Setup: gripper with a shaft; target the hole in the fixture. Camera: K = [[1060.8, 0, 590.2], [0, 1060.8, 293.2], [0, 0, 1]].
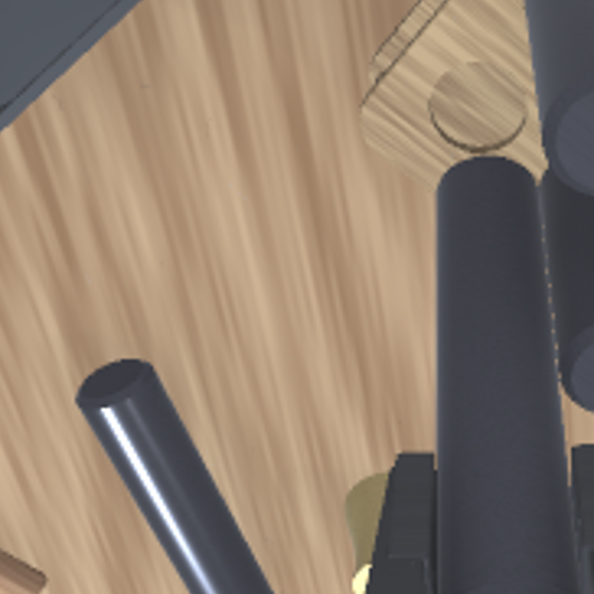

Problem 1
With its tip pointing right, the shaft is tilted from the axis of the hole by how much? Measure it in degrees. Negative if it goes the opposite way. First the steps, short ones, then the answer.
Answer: Tip at [487, 189]
50 mm back along its center line: [497, 379]
If it were straight, that would be at [490, 327]
The difference has a component of 7.4 px right
At about 6.05 px/mm, that's 7.4 / 6.05 = 1.2 mm
Its back end leans asin(1.2 / 50) = 1° that way, so its tip points left
Answer: -1
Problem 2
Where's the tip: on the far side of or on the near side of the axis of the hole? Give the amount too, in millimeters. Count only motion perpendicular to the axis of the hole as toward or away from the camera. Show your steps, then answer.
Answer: Tip at [487, 189], hole at [478, 108]
Gap along the axis ≈ 20.4 mm
Pushed straight in, it lands at [486, 147]
Its miss has a component of 38.9 px to the far side
Scale that way ≈ 4.3 px/mm
Offset = 38.9 / 4.3 = 9.0 mm
Answer: 9.0 mm to the far side
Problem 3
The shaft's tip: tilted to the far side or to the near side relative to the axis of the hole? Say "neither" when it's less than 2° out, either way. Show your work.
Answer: If it were straight, the shaft would be seen about 27° from end-on
It's seen about 40° from end-on
Its back end leans 40 - 27 = 13° to the far side, so its tip points to the near side
Answer: Near side
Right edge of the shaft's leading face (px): [528, 188]
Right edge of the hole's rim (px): [527, 108]
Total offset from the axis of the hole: 9.2 mm
